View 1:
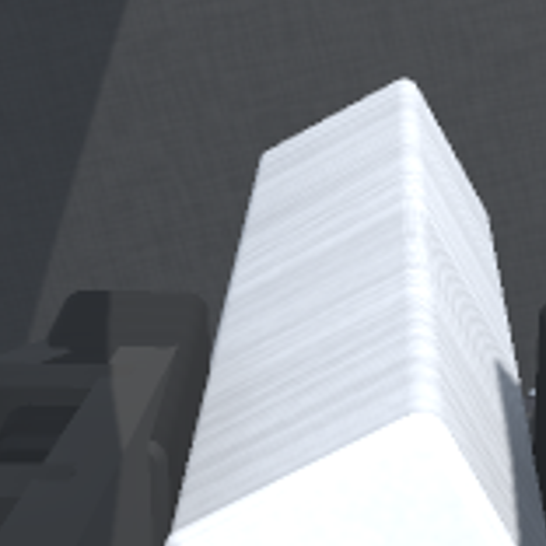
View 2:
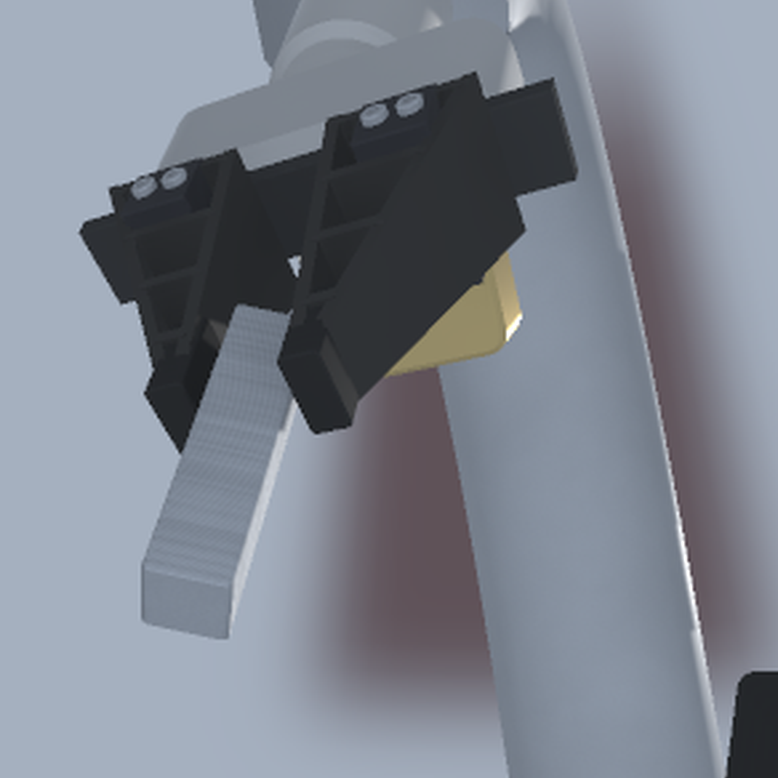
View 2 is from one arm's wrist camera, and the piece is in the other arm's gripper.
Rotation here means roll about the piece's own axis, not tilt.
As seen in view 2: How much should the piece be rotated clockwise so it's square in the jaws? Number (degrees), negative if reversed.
-29
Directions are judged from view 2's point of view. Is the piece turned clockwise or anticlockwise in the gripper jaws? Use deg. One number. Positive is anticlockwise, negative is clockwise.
-29
